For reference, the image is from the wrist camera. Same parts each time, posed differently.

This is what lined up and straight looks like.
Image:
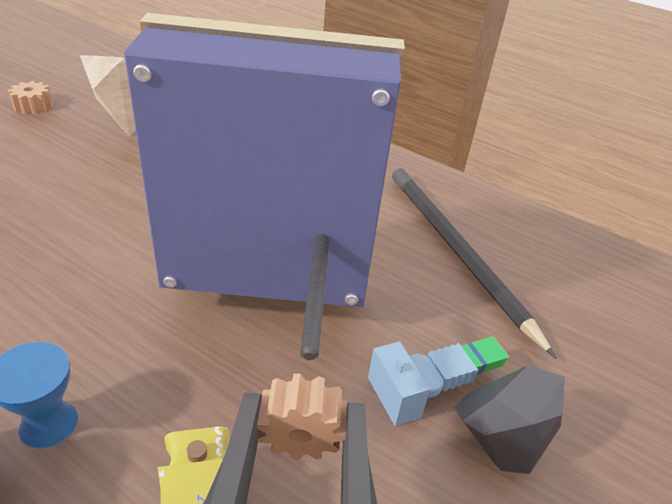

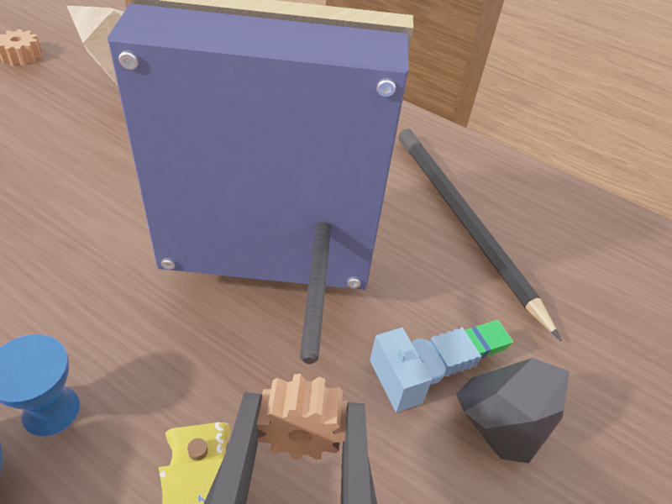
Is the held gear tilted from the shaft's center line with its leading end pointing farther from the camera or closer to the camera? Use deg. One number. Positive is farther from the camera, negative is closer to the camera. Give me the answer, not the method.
7
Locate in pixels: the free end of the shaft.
(308, 360)

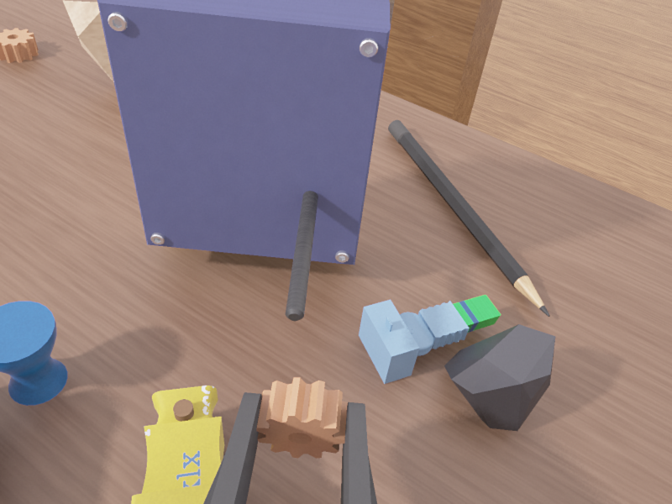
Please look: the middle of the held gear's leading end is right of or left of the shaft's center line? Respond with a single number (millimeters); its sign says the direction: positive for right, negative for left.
5.8
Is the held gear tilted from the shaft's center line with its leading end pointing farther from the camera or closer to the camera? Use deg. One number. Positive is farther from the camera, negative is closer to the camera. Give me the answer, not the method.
-1
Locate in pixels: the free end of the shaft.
(294, 317)

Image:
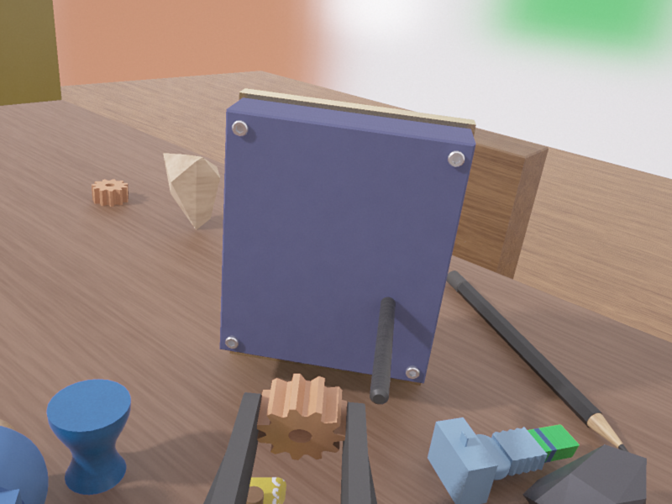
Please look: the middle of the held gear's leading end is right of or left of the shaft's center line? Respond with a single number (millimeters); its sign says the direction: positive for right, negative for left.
-20.8
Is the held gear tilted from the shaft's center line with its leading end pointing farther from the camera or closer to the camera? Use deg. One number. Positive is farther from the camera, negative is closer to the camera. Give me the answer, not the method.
-14
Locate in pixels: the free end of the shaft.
(378, 399)

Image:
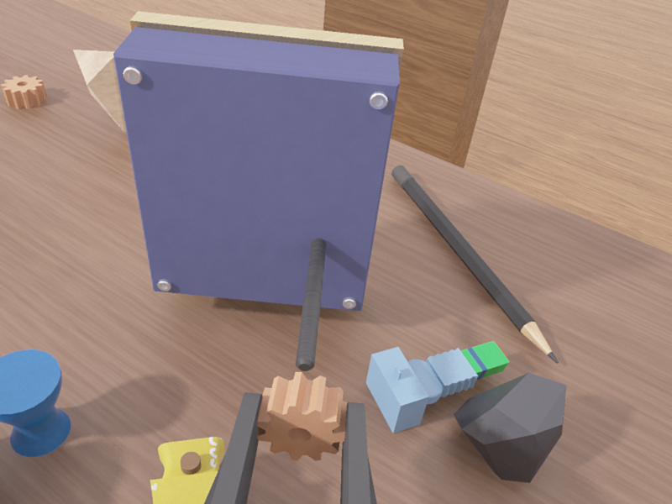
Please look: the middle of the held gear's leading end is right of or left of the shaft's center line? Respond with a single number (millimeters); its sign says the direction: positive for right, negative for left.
1.3
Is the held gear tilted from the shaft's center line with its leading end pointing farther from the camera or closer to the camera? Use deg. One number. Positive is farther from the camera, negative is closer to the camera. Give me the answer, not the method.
3
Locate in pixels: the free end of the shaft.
(304, 367)

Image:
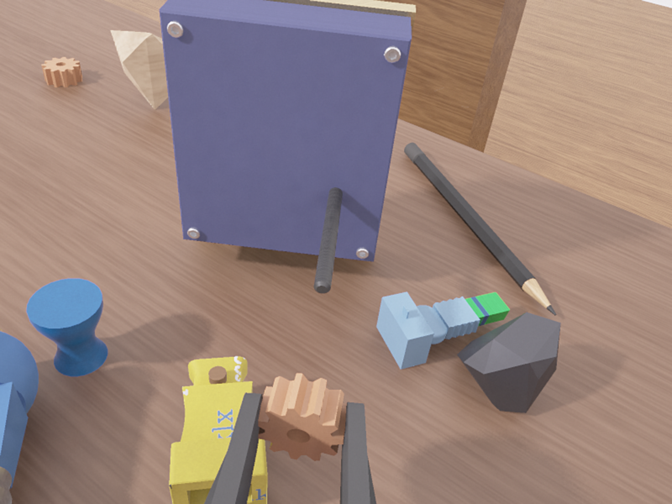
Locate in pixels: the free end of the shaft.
(321, 289)

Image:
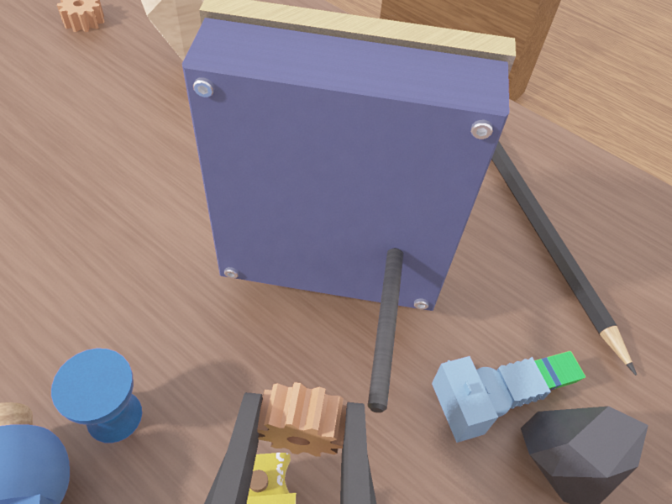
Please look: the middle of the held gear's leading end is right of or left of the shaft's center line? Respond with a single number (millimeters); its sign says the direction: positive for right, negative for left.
-19.9
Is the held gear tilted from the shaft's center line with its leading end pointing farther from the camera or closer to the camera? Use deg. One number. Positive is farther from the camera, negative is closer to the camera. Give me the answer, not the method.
0
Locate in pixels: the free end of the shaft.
(376, 410)

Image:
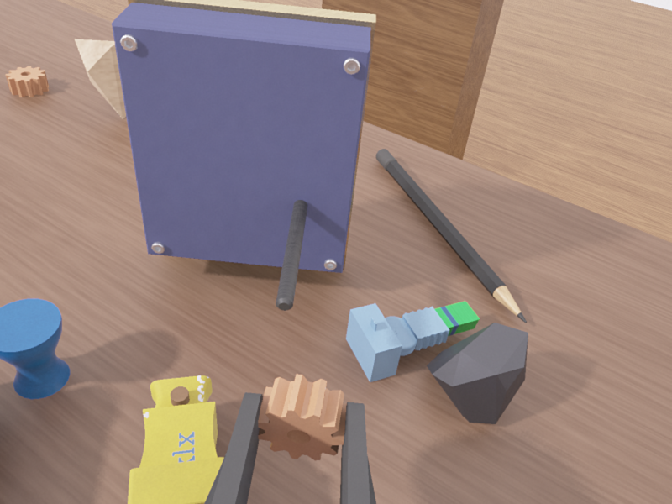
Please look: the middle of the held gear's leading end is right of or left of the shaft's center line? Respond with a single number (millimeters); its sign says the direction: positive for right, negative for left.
10.4
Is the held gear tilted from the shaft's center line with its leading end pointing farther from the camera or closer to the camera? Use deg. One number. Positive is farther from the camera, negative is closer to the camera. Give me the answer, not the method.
-2
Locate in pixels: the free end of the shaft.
(284, 306)
